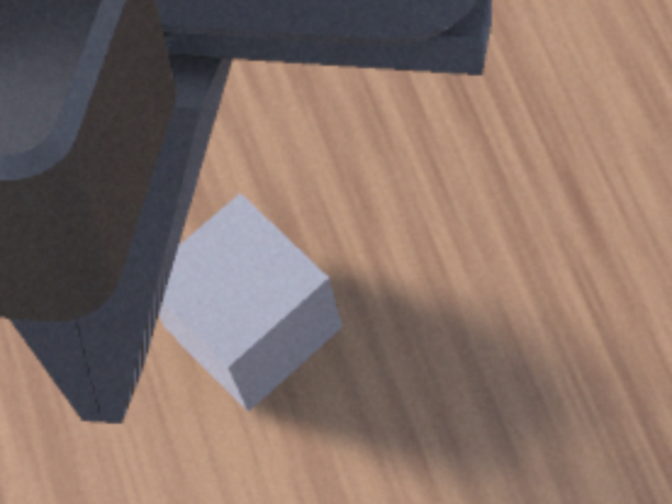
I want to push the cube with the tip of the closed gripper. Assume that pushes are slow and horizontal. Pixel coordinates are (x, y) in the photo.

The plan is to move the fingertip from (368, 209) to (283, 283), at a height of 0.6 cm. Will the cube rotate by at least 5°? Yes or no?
No
